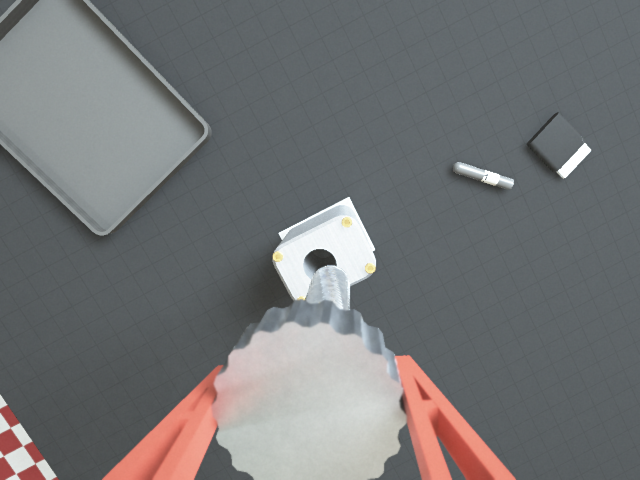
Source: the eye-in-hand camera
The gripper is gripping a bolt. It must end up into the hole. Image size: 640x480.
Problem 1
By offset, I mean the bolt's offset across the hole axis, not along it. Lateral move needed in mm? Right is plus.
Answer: -7.0 mm
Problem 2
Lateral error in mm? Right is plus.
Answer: 7.0 mm
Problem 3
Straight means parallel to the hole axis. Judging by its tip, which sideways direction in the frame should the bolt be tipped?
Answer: Left
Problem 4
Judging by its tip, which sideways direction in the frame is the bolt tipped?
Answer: Right
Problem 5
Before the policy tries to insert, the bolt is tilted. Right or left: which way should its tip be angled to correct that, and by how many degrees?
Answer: Left, 2 degrees
